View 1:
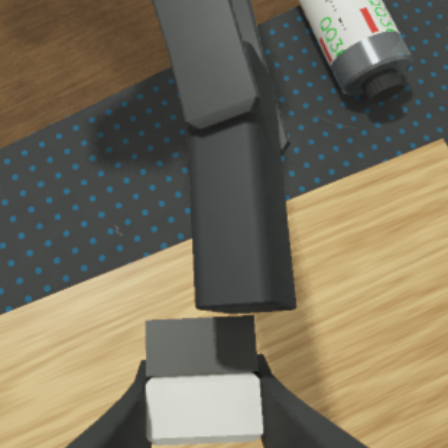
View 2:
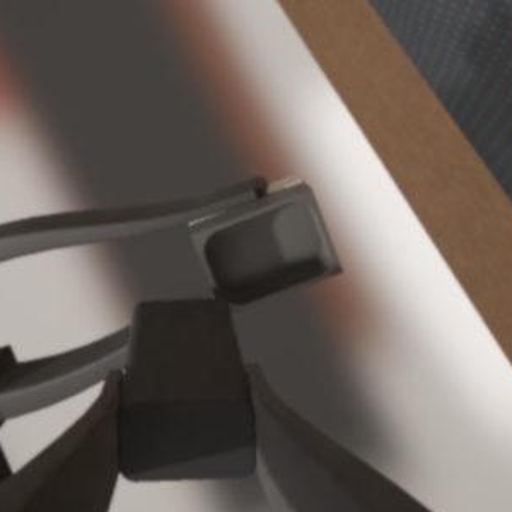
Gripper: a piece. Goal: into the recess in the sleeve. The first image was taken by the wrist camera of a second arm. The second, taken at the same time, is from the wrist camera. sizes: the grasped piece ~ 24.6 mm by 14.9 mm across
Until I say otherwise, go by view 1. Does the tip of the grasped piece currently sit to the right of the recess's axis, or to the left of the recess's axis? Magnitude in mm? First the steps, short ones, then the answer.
Leading end at [249, 309], recess at [200, 320]
Gap along the axis ≈ 0.5 mm
Pushed straight in, it lands at [249, 312]
Its miss has a component of 48.5 px right
Scale that way ≈ 4.65 px/mm
Offset = 48.5 / 4.65 = 10.4 mm
Answer: Right, 10.4 mm

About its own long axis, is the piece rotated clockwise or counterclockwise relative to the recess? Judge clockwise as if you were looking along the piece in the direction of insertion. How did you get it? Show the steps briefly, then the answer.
Across its leading end, its midline runs from [214, 312] to [285, 307]
Matched to the recess, that would run from [212, 311] to [285, 308]
So it's rolled about 19° clockwise
Answer: Clockwise

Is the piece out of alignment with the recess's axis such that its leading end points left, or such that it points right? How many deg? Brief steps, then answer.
Leading end at [249, 309]
30 mm back along its center line: [237, 162]
If it were straight, that would be at [237, 162]
The difference has a component of 0.0 px left
At about 4.75 px/mm, that's 0.0 / 4.75 = 0.0 mm
Its rear end leans asin(0.0 / 30) = 0° that way
Answer: 0 deg

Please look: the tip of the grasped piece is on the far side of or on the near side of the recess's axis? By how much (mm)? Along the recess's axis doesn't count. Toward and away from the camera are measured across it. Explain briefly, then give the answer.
View 1: leading end at [249, 309], recess at [200, 320]
View 2: leading end at [182, 327], recess at [267, 253]
Let g be the gap along the axis, d the offset away from view 1's camera, and s the offset to the right in view 1
s ≈ 10.4 mm
In view 1 it looks 1.6 mm out along the axis: 1.0 g - 0.04 d = 1.6
In view 2 it looks -27.7 mm across the axis (right is positive): 0.99 d - 0.12 s = -27.7
Solving: g = 0.5 mm, d = -26.7 mm
Answer: Near side, 26.7 mm
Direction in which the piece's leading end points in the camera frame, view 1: [0.04, 0.94, -0.34]
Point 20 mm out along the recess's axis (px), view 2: [280, 279]
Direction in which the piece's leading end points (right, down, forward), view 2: [0.00, -0.08, 1.00]
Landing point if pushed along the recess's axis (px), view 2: [182, 326]

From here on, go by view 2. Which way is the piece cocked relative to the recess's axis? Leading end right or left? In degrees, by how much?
0 deg

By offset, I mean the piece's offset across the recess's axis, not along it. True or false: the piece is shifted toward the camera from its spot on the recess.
False

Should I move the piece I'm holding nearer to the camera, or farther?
I should move it nearer.
